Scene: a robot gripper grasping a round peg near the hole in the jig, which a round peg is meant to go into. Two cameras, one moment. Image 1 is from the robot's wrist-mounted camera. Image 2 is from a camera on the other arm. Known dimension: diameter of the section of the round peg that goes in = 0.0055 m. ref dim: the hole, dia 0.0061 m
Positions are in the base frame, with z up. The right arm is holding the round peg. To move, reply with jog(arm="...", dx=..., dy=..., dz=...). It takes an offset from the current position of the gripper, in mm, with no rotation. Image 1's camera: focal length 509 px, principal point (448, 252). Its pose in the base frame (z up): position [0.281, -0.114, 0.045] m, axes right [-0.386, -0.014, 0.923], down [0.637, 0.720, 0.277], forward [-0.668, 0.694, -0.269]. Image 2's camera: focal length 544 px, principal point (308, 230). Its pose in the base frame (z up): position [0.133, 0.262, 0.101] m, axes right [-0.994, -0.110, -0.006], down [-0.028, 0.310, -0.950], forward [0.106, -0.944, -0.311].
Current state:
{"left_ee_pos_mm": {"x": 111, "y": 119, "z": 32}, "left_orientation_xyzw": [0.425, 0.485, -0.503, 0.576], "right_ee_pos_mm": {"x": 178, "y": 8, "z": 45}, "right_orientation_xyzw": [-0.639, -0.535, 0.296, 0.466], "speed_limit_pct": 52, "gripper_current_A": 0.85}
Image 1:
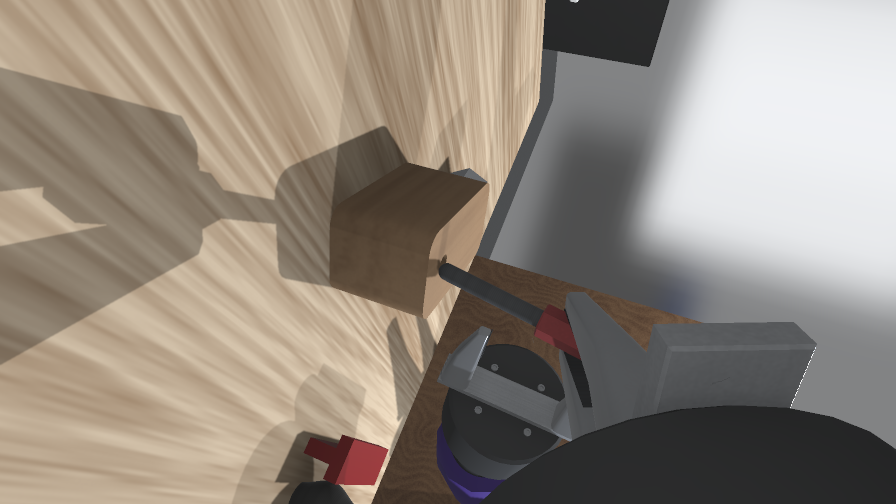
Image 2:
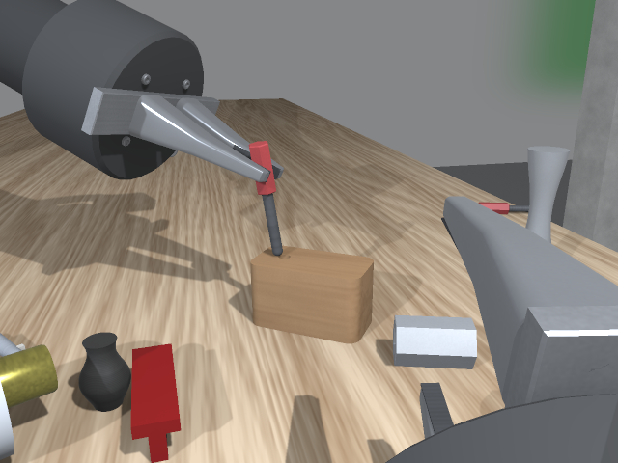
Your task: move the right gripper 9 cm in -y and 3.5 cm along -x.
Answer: jog(arm="right", dx=-35, dy=-90, dz=0)

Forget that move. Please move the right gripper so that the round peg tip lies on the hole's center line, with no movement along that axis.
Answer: jog(arm="right", dx=-3, dy=1, dz=0)
